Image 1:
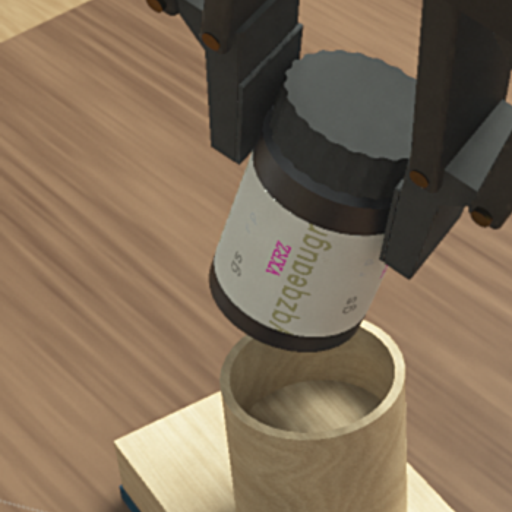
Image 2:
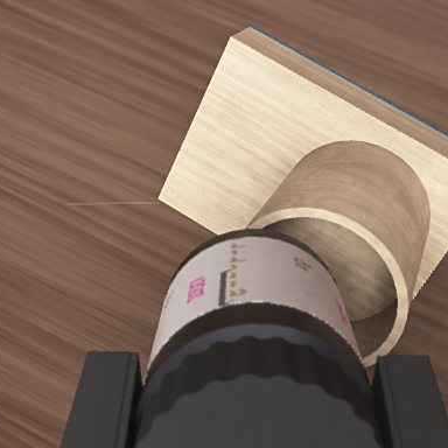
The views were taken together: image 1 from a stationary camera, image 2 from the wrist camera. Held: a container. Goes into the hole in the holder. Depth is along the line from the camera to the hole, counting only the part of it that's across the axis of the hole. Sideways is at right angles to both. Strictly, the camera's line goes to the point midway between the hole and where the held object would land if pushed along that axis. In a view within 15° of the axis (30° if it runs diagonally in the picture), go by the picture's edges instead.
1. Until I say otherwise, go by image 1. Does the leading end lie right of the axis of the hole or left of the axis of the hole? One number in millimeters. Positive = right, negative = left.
-5.5
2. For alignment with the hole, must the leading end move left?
No
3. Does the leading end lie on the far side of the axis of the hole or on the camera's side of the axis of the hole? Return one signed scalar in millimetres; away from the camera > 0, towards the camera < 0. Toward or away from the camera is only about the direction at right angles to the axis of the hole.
9.3
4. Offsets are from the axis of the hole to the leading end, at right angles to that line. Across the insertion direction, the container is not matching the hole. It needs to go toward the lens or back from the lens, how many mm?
Toward the lens, 9.3 mm.
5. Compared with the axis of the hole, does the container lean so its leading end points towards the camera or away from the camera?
Away
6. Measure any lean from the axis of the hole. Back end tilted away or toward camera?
toward
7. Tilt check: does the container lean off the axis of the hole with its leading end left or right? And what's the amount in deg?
20 degrees left
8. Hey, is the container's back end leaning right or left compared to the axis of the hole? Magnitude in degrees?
20 degrees right
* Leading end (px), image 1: [285, 297]
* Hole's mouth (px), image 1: [312, 372]
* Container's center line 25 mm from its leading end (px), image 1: [314, 227]
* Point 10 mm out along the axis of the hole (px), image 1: [310, 344]
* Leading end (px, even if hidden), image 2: [252, 309]
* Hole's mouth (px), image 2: [312, 294]
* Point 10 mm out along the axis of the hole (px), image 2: [302, 314]
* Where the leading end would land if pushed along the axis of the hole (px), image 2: [275, 273]
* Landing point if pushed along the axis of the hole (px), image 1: [289, 350]
